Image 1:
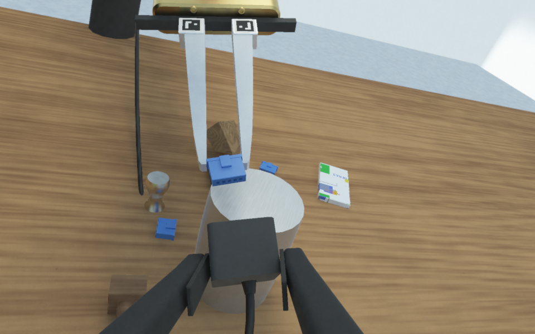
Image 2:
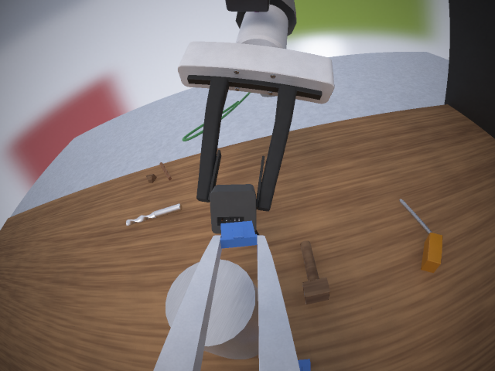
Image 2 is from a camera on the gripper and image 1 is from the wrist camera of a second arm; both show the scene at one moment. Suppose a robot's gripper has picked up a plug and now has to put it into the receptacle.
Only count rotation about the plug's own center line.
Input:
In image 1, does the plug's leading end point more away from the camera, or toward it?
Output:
toward
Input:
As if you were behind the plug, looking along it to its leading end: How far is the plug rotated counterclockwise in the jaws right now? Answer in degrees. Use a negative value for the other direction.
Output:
0
